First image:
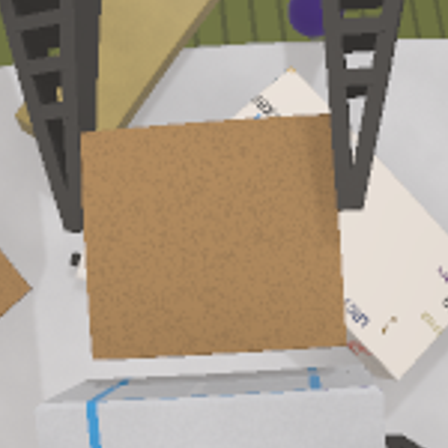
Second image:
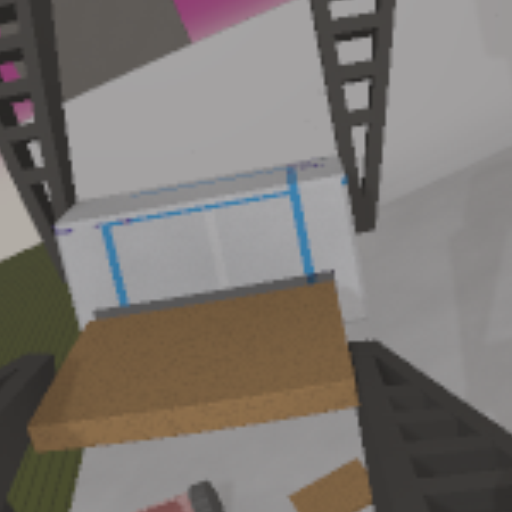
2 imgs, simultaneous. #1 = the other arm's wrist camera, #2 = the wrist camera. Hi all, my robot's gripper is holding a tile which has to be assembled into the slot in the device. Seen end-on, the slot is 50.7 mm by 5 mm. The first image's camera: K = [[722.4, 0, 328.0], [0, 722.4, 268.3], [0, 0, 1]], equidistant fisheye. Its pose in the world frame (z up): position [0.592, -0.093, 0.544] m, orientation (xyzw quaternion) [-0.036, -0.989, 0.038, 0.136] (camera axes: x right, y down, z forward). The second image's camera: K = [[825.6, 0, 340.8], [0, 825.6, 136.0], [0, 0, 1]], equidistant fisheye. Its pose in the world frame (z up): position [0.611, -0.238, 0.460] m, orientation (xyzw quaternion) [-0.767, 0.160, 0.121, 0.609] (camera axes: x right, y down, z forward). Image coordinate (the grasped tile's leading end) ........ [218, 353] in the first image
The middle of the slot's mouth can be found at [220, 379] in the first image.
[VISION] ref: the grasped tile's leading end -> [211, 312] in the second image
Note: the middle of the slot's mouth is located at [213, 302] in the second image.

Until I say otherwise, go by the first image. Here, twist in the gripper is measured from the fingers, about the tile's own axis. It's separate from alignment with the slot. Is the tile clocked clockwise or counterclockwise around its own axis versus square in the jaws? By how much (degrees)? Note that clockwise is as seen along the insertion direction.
7° counterclockwise
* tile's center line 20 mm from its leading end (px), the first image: [211, 251]
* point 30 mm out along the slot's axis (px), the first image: [209, 226]
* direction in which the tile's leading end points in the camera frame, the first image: [0.06, 1.00, -0.01]
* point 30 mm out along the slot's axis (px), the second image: [200, 363]
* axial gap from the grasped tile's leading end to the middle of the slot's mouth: 5 mm
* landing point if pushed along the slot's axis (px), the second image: [213, 303]
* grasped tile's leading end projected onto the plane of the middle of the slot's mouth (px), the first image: [220, 379]
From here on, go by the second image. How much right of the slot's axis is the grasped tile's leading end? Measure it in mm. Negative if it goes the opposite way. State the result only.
0
